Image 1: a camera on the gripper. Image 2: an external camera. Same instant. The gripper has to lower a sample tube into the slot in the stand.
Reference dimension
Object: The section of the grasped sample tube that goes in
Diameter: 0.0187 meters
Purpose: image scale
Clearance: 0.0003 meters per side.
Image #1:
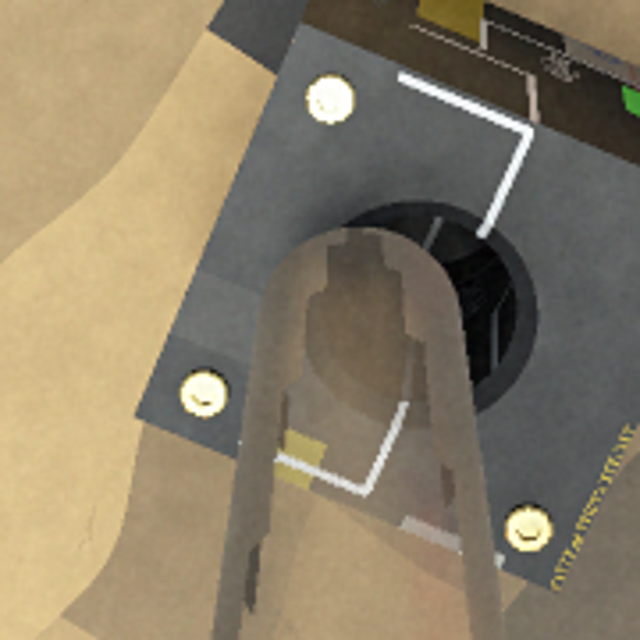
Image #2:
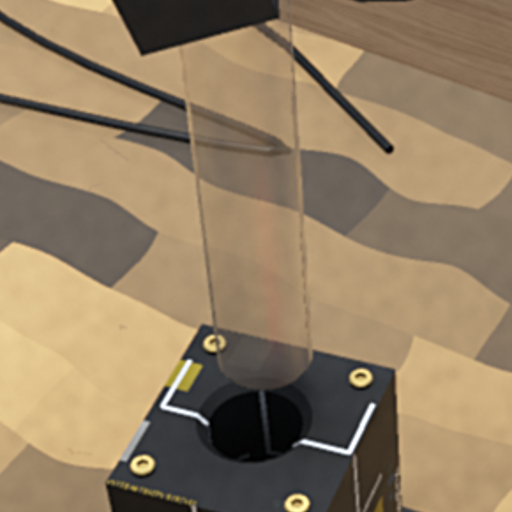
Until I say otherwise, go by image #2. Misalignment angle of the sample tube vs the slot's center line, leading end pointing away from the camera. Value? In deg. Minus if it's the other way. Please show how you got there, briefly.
If it were straight, the sample tube would be seen about 44° from end-on
It's seen about 41° from end-on
Its back end leans 44 - 41 = 3° closer to the camera, so its leading end points farther from the camera
Answer: 3
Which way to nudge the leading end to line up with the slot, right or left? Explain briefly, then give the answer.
Leading end at (265, 356), slot at (254, 419)
Gap along the axis ≈ 12.4 mm
Pushed straight in, it lands at (270, 399)
Its miss has a component of 18.2 px right
Scale that way ≈ 5.03 px/mm
Offset = 18.2 / 5.03 = 3.6 mm
Answer: Left
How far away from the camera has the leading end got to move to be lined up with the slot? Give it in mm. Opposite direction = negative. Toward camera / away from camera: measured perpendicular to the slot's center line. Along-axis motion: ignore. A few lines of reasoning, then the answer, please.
Image #2: leading end at (265, 356), slot at (254, 419)
Image #1: leading end at (359, 322), slot at (418, 316)
Let g be the gap along the axis, d the offset away from image #2's camera, and s the offset to the right in image #2
s ≈ 3.6 mm
In image #2 it looks 11.9 mm out along the axis: 0.68 g + 0.74 d - 0.01 s = 11.9
In image #1 it looks -5.4 mm across the axis (right is positive): -0.99 d - 0.17 s = -5.4
Solving: g = 12.3 mm, d = 4.8 mm
Answer: -4.8
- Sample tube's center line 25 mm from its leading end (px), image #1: (359, 411)
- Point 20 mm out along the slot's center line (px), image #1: (411, 383)
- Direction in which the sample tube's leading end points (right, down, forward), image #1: [0.00, -0.24, 0.97]
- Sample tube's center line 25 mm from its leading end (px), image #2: (257, 268)
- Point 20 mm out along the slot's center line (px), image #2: (245, 349)
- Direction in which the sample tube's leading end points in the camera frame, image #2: [-0.02, 0.69, 0.73]
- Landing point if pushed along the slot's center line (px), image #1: (366, 283)
